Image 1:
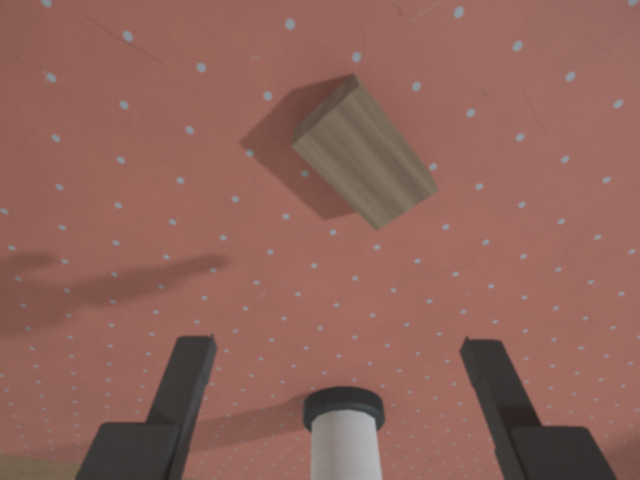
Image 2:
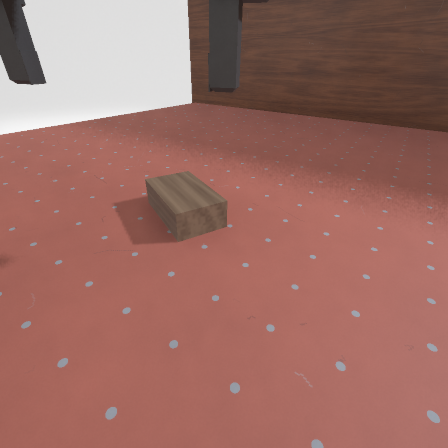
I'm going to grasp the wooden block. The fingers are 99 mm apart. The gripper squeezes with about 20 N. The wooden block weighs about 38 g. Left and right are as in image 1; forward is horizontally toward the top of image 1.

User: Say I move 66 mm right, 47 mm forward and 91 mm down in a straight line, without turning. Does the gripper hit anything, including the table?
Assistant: Yes.
